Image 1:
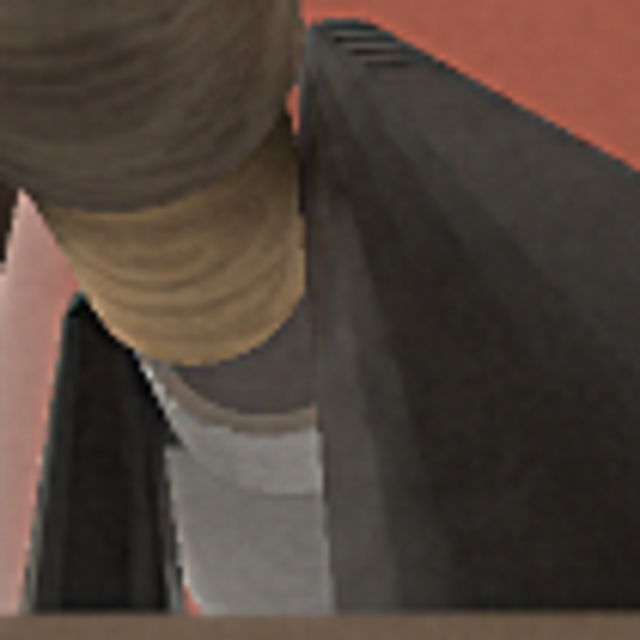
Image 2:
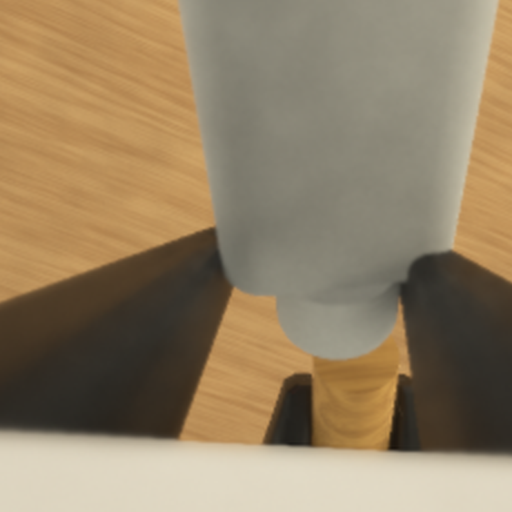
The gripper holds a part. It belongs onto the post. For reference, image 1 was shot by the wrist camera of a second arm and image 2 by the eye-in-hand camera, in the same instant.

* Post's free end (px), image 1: x=195, y=245
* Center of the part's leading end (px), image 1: x=267, y=299
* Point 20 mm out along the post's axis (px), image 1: x=224, y=326
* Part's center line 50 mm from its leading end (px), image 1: x=322, y=490
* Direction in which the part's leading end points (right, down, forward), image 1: [-0.12, -0.54, -0.83]
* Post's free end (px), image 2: x=356, y=354
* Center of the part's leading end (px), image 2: x=337, y=306
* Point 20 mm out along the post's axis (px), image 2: x=362, y=274
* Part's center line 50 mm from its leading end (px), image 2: x=340, y=36
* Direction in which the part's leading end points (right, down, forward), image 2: [-0.01, 0.72, 0.69]
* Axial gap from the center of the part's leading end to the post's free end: 13 mm
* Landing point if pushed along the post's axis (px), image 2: x=335, y=355
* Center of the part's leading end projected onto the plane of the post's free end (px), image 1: x=252, y=244
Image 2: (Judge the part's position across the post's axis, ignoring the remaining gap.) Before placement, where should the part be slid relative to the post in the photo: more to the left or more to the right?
It should be slid more to the right.
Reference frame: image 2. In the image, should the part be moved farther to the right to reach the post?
Yes
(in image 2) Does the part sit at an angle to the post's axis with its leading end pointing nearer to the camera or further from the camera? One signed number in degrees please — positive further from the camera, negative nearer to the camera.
5
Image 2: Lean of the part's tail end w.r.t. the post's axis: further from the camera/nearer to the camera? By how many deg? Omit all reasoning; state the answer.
Nearer, 5°
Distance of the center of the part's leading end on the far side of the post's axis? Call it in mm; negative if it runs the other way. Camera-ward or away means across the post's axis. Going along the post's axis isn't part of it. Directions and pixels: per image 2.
0
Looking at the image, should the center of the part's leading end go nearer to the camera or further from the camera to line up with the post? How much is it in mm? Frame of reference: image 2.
0 mm
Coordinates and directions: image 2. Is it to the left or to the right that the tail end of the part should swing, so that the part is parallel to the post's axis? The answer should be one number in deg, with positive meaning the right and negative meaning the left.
1
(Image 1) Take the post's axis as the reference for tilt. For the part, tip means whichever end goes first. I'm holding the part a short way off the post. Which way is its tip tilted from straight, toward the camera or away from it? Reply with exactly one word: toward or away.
away
